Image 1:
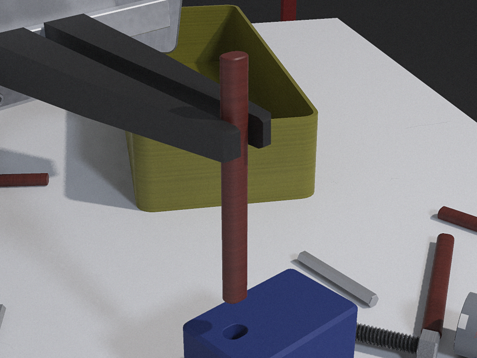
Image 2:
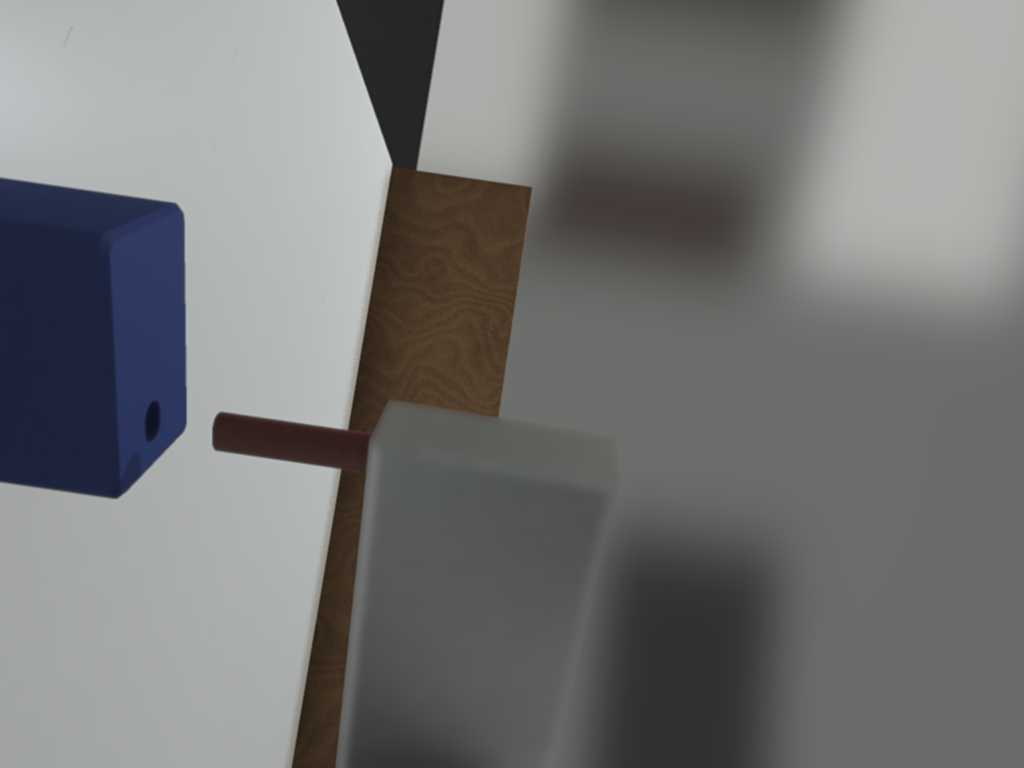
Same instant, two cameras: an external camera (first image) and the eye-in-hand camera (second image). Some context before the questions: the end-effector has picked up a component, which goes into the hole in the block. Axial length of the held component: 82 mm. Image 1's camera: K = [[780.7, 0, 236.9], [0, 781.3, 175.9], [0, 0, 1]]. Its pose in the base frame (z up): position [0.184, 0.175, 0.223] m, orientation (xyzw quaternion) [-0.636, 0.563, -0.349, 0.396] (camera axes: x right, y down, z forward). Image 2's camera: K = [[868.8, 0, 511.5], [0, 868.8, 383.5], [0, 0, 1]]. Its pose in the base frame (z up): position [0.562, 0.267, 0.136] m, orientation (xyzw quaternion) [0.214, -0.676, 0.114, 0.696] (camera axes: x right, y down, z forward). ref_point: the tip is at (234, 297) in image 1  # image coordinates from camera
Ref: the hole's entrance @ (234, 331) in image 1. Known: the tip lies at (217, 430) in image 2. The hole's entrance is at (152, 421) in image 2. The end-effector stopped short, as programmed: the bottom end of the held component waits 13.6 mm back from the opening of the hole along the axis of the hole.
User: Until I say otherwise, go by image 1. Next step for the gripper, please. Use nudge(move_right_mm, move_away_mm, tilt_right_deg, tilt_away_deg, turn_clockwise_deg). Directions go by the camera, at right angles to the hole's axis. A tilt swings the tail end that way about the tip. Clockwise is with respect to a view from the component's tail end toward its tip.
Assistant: nudge(0.0, -0.1, 0, 0, 0)
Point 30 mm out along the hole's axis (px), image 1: (234, 254)
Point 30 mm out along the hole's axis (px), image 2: (294, 442)
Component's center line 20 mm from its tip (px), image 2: (311, 444)
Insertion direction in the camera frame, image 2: [-0.99, -0.14, 0.01]
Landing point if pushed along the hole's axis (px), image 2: (152, 421)
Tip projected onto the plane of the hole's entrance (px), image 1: (235, 331)
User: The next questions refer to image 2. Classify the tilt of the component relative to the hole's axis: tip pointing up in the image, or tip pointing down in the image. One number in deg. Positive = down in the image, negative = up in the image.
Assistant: 0
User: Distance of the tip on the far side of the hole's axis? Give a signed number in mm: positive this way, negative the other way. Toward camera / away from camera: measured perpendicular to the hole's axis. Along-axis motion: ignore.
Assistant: 0
